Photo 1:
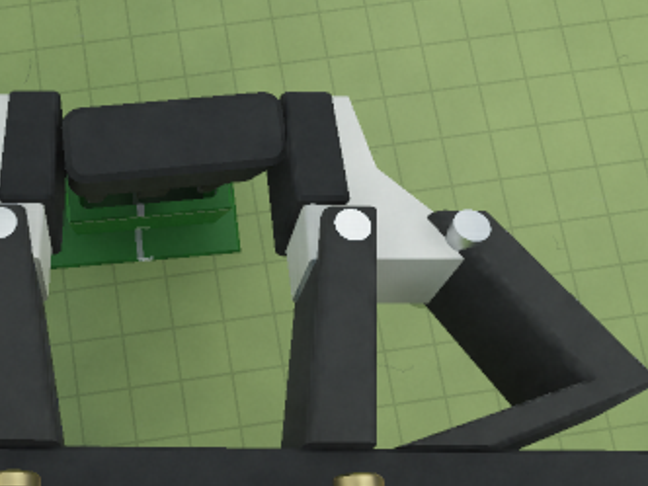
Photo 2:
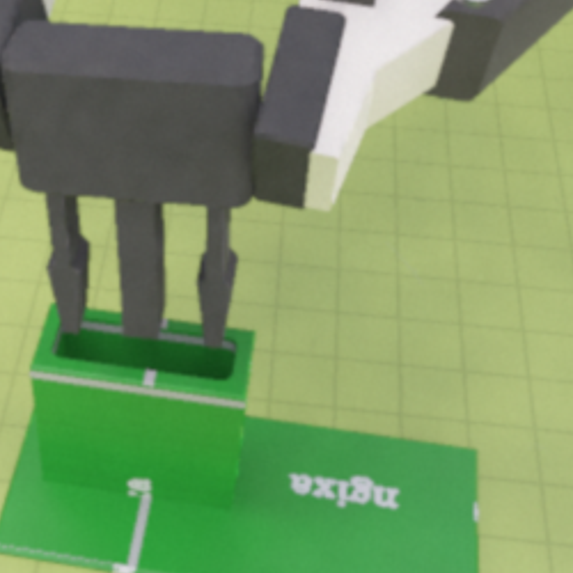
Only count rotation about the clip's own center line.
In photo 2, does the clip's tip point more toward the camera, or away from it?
Away

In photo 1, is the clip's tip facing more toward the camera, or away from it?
Away

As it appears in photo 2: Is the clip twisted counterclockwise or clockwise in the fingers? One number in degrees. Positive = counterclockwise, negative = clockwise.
6
